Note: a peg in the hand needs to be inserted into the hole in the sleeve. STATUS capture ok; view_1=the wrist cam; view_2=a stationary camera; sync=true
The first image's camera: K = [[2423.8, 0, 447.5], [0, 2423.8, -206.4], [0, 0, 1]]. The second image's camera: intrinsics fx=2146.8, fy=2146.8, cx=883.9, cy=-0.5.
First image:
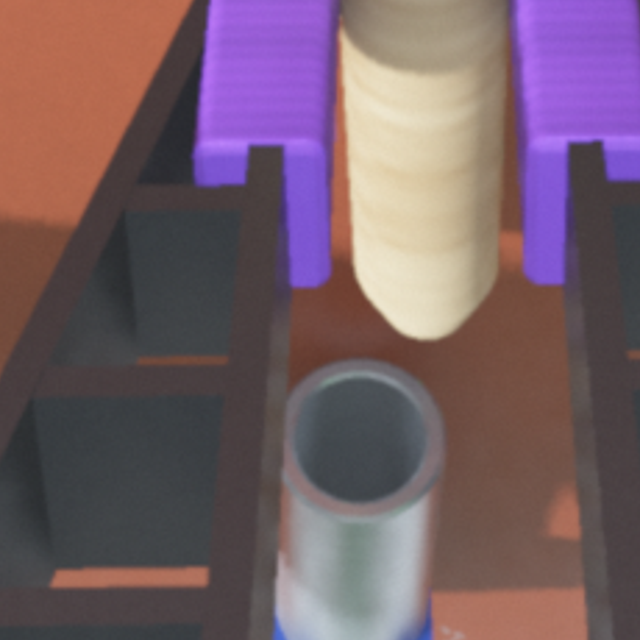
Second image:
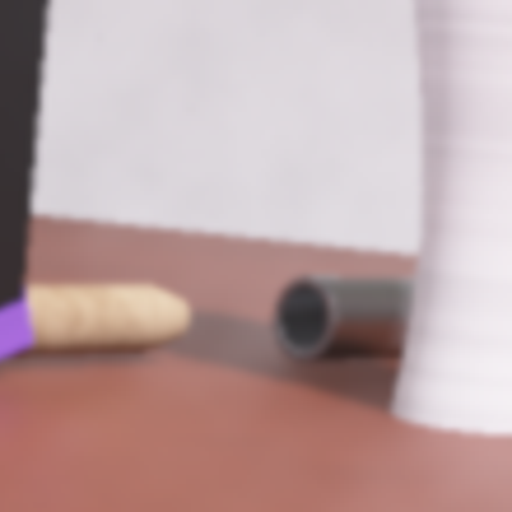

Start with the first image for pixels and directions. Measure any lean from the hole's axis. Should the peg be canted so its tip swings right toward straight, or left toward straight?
Left
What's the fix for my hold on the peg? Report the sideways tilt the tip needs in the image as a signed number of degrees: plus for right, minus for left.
-3°
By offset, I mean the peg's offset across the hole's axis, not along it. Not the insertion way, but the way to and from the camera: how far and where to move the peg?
0.9 mm closer to the camera
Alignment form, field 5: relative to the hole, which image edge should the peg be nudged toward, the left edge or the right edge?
Left edge
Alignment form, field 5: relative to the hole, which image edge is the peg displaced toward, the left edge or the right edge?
Right edge
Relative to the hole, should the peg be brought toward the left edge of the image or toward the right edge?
It should be brought toward the left edge.
